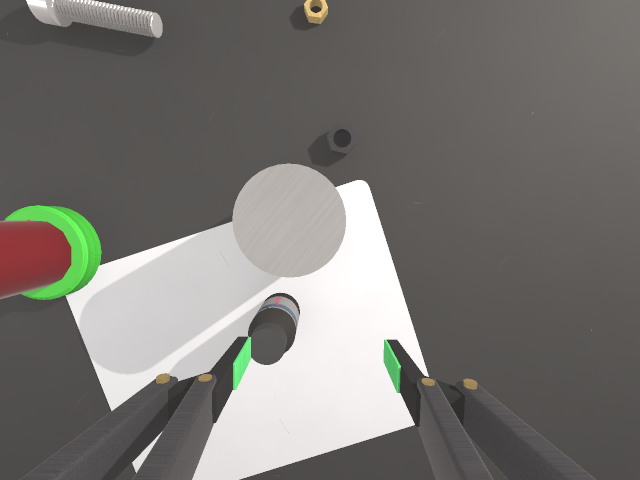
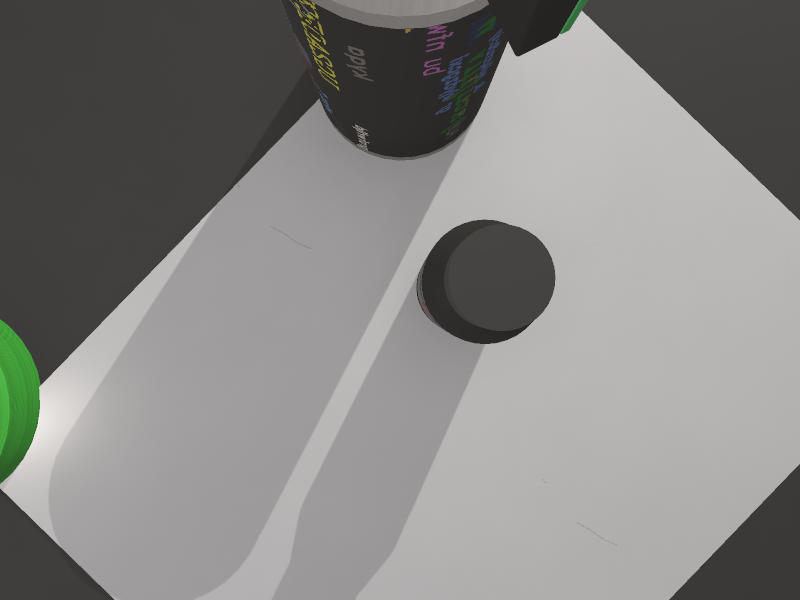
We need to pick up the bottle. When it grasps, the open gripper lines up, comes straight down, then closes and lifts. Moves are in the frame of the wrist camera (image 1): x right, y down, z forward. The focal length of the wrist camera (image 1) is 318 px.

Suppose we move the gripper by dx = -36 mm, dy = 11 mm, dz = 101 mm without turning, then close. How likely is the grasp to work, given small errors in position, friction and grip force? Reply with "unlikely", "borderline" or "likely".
borderline

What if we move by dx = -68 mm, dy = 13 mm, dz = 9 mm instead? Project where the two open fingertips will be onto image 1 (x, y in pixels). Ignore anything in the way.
(128, 366) and (253, 368)

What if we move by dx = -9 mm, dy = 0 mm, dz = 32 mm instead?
(247, 330) and (358, 332)
